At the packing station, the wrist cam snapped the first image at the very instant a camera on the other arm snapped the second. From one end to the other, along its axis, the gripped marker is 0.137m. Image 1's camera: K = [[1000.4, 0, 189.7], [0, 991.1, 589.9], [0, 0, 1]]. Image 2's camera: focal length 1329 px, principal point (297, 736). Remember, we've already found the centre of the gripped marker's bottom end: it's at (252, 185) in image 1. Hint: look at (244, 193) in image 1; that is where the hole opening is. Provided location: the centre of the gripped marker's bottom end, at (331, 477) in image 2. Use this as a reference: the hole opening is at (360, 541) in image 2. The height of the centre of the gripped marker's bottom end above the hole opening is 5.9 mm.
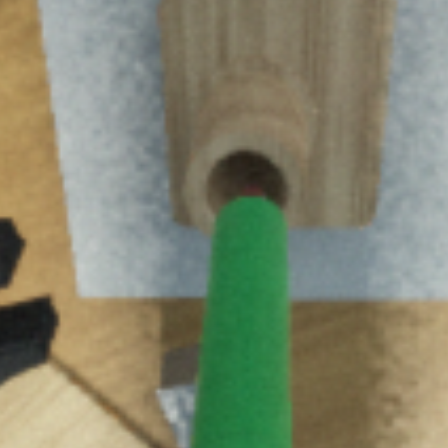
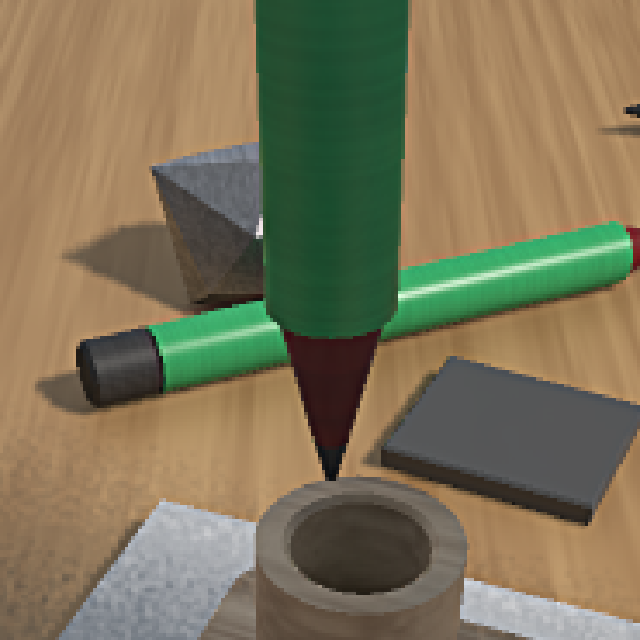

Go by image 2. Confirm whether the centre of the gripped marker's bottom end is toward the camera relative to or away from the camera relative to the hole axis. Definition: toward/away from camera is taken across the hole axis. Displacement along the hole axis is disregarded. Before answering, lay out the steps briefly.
Image 2: leading end at (331, 477), hole at (360, 541)
Image 1: leading end at (252, 185), hole at (244, 193)
Let g be the gap along the axis, d the offset away from image 2's camera, and s the offset to the right in image 2
s ≈ -3.4 mm
In image 2 it looks 6.4 mm out along the axis: 0.77 g + 0.63 d + 0.01 s = 6.4
In image 1 it looks 1.3 mm across the axis (right is positive): 0.9 d + 0.43 s = 1.3
Solving: g = 5.8 mm, d = 3.1 mm
Answer: Away

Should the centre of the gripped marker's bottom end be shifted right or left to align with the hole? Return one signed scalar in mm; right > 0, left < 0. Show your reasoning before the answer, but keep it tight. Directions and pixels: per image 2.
Leading end at (331, 477), hole at (360, 541)
Gap along the axis ≈ 5.9 mm
Pushed straight in, it lands at (329, 522)
Its miss has a component of 32.0 px left
Scale that way ≈ 9.38 px/mm
Offset = 32.0 / 9.38 = 3.4 mm
Answer: 3.4
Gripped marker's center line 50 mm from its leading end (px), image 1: (246, 326)
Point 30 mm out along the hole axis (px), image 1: (234, 274)
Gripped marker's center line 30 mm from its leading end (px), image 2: (331, 191)
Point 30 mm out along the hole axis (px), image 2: (375, 279)
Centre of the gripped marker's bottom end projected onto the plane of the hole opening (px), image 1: (253, 171)

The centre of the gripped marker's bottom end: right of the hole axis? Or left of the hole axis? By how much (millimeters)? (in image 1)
Right, 1.3 mm

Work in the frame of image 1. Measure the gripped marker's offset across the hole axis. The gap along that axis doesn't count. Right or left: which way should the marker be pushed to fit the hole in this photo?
It should be pushed to the left.

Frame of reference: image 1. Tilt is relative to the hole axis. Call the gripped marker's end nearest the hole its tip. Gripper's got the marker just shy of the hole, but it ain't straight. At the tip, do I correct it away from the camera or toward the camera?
Toward

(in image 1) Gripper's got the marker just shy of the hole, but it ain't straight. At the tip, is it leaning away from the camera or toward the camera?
Away

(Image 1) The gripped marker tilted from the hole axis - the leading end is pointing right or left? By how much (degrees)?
Left, 1 degree
